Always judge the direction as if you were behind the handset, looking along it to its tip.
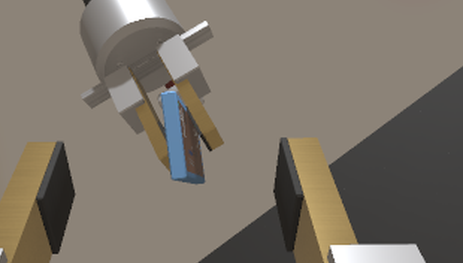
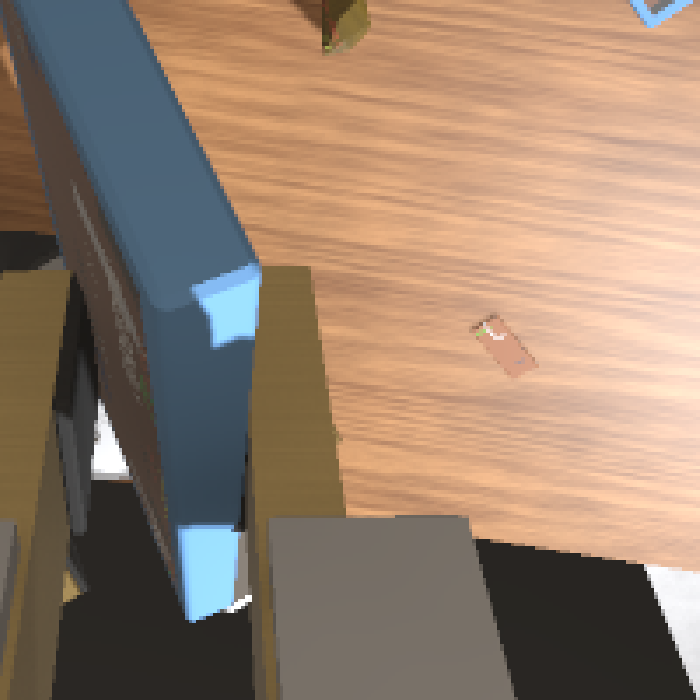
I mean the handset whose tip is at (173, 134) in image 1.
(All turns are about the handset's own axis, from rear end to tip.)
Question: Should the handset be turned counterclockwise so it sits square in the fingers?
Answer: no
